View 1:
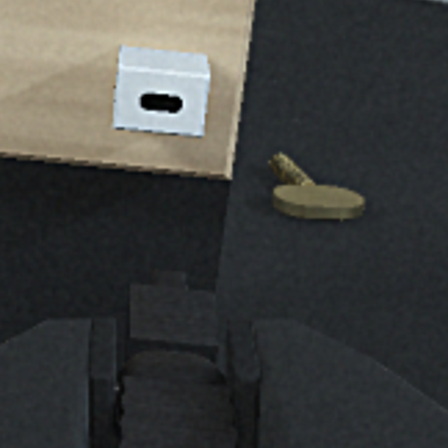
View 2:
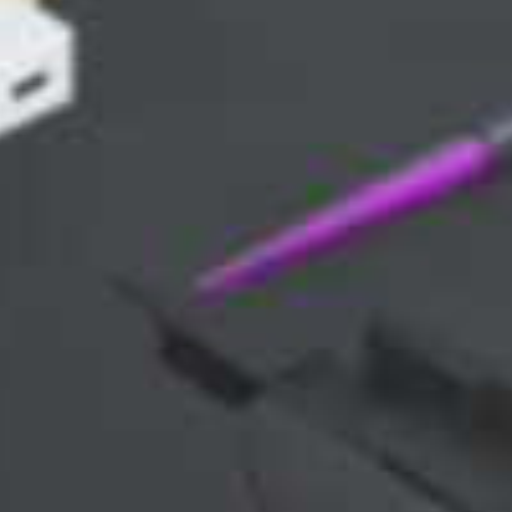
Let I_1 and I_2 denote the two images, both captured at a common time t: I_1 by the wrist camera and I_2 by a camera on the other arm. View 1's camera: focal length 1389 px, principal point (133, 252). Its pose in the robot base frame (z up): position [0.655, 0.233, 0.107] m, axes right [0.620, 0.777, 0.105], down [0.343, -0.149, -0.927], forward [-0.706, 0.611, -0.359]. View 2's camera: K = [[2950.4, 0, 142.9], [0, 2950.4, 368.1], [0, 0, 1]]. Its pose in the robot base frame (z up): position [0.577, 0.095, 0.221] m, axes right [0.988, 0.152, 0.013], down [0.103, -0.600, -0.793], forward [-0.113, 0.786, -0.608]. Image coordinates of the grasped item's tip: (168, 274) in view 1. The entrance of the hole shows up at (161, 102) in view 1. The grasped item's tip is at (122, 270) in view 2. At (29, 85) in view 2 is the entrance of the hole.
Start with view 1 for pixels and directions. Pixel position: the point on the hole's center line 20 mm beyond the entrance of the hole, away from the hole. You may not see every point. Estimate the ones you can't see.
(163, 149)

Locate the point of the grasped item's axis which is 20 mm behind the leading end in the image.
(170, 343)

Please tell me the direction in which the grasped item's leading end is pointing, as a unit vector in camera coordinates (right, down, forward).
[0.01, -0.36, 0.93]

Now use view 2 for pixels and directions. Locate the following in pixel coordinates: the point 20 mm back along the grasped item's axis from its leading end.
(256, 360)

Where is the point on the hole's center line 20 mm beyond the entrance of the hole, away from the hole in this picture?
(165, 168)

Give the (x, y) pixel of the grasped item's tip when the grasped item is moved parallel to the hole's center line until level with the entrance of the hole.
(51, 225)

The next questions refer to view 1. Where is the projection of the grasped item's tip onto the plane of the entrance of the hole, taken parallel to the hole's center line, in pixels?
(166, 242)

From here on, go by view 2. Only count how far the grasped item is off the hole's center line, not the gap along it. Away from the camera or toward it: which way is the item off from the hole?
away

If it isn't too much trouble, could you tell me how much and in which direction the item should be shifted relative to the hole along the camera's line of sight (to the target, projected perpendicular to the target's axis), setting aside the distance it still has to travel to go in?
15 mm toward the camera

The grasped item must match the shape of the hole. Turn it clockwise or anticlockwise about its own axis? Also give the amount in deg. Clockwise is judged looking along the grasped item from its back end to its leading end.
0°

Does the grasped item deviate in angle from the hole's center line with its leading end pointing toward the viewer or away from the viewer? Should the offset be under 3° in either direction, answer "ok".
ok

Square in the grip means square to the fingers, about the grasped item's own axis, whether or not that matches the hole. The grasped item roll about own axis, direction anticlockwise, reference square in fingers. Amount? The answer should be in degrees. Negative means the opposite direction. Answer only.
-6
